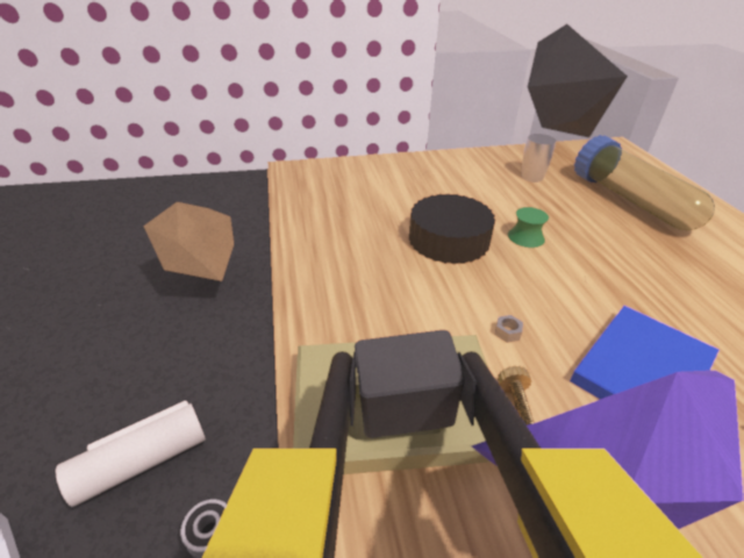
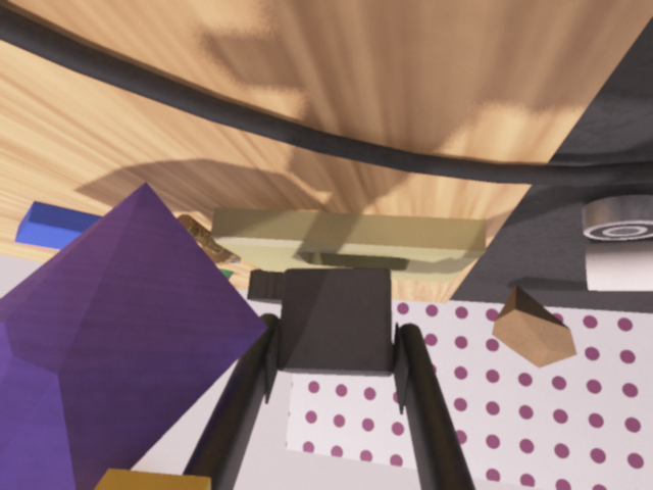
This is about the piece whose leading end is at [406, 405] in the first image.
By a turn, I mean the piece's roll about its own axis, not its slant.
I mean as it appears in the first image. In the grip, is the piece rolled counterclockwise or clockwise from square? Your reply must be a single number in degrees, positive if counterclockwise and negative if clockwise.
7
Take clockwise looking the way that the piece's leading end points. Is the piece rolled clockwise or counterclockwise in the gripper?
counterclockwise
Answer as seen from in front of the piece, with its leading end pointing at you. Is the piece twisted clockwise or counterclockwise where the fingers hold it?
clockwise
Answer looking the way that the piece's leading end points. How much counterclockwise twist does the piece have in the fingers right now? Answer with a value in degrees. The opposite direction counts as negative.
7
